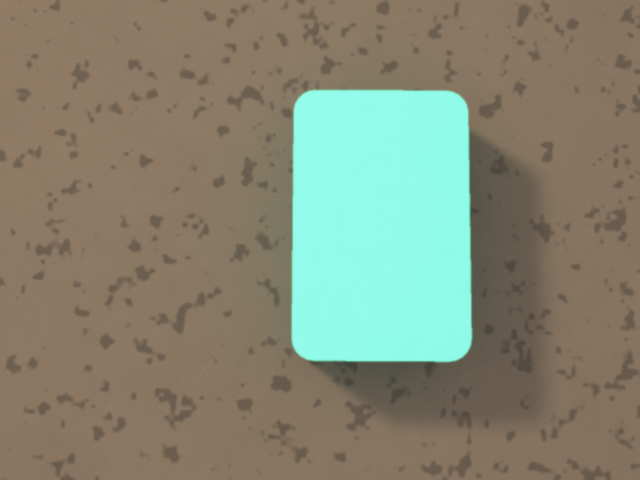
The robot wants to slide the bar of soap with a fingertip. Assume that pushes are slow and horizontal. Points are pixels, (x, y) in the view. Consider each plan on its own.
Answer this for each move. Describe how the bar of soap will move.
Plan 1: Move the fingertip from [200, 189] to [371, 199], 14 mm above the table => It slides, and turns clockwise by about 15° (seen from above).
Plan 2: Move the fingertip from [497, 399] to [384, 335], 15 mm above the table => It slides, and turns clockwise by about 20° (seen from above).
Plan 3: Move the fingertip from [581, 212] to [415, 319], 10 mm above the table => It slides, and turns clockwise by about 35° (seen from above).
